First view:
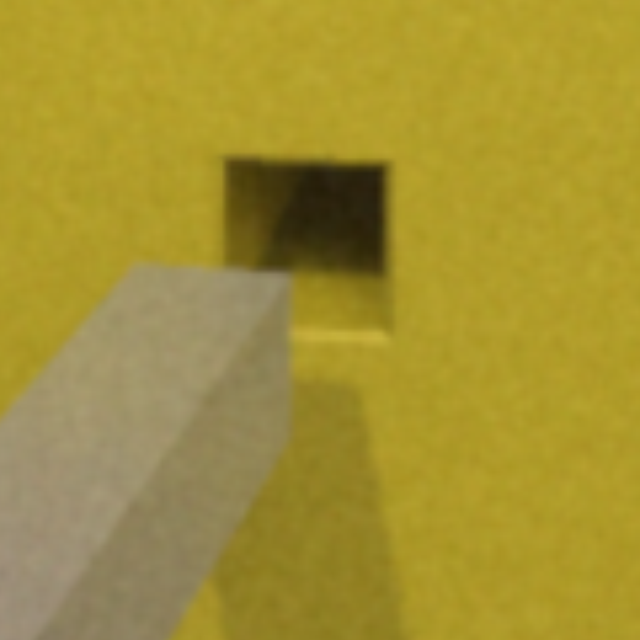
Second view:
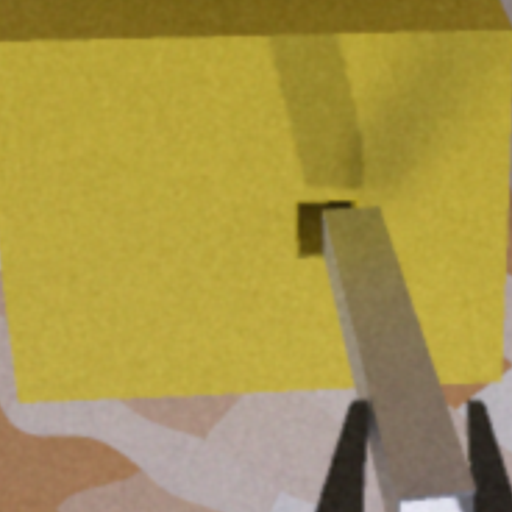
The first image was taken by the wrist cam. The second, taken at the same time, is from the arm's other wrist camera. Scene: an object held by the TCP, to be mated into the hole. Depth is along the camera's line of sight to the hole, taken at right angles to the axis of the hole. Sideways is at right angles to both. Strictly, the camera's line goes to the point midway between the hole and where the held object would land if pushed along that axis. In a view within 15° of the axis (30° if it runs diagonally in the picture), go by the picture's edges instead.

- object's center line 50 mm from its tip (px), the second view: (399, 399)
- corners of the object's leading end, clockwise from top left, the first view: (144, 268), (285, 277), (285, 425), (144, 414)
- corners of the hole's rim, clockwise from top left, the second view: (297, 203), (356, 201), (357, 253), (299, 255)
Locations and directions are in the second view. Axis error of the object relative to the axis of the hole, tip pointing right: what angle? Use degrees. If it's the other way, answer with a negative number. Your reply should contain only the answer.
-4
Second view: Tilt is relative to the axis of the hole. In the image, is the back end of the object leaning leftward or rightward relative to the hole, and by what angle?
Rightward, 4°
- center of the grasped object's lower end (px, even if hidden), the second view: (351, 232)
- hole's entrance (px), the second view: (327, 228)
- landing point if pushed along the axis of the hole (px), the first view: (241, 295)
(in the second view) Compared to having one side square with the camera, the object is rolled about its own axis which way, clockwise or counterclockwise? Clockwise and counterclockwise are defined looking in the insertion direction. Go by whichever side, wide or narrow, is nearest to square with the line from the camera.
clockwise
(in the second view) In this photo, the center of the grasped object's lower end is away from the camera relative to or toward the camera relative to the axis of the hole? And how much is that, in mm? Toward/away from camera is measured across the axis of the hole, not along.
toward, 3 mm
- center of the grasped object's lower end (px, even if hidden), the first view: (214, 346)
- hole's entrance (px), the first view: (303, 248)
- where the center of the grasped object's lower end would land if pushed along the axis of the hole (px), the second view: (349, 212)
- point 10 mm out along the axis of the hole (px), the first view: (272, 313)
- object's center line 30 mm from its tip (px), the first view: (29, 603)
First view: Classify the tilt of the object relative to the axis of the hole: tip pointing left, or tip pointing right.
right
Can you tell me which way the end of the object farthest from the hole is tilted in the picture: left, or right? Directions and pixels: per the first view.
Left
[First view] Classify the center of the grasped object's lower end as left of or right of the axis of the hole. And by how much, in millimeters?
left, 2 mm
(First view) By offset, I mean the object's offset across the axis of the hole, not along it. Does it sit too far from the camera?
Yes.
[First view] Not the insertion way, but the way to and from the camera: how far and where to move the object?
4 mm closer to the camera
